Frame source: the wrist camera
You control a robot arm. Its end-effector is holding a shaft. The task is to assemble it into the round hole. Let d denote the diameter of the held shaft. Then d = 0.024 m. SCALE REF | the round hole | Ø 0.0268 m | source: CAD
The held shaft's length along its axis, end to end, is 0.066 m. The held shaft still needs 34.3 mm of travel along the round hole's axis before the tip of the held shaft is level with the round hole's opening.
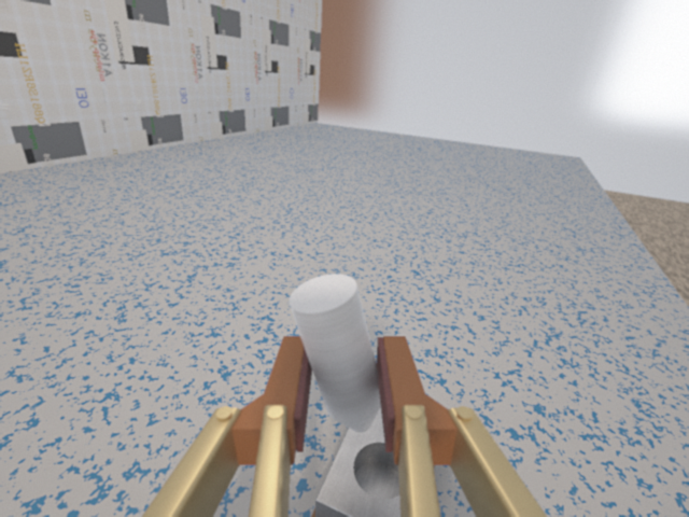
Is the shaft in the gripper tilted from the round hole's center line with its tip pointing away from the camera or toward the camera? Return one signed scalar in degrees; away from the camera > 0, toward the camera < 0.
-1
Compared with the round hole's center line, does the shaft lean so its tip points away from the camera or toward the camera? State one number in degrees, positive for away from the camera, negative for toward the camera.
-1
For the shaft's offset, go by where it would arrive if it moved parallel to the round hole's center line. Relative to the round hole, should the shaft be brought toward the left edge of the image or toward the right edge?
It should be brought toward the right edge.
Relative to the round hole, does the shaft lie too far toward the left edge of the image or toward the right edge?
It lies too far toward the left edge.
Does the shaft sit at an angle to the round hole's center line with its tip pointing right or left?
Right
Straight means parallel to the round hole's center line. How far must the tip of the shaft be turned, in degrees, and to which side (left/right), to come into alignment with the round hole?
15 degrees, left
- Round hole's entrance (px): (381, 469)
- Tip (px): (361, 422)
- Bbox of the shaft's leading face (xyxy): [350, 413, 372, 432]
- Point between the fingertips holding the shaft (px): (344, 351)
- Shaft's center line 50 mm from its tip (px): (333, 329)
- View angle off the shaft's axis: 40°
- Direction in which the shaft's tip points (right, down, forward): [0.22, 0.87, 0.44]
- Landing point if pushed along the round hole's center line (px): (356, 468)
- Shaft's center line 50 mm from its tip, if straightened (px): (369, 333)
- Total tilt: 15°
